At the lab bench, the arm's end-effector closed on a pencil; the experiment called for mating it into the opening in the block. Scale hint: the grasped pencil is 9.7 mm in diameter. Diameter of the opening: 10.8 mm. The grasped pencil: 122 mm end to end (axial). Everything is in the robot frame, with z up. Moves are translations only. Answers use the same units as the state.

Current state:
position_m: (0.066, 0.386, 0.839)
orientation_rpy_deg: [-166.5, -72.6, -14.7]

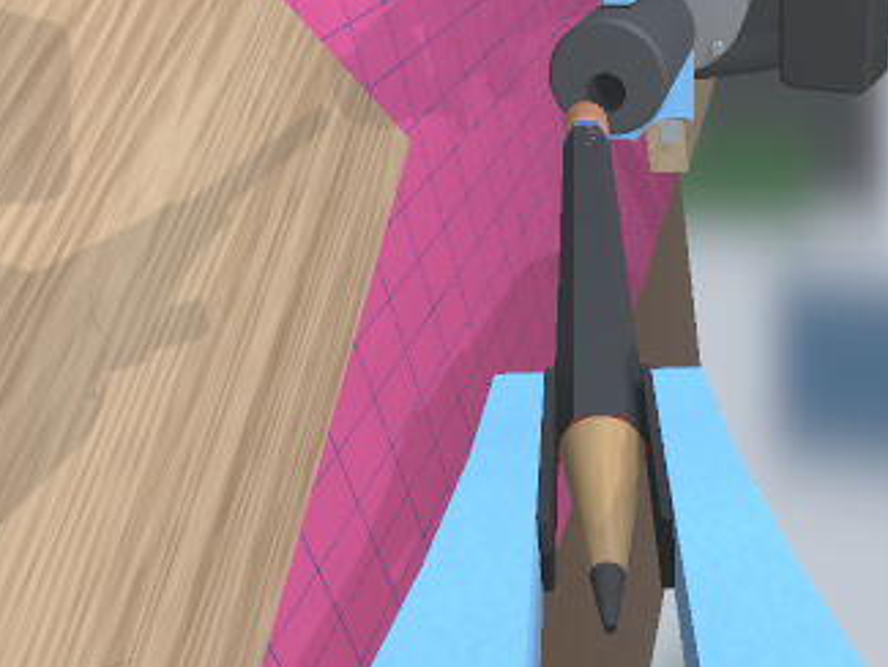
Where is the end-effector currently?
(0.066, 0.386, 0.839)
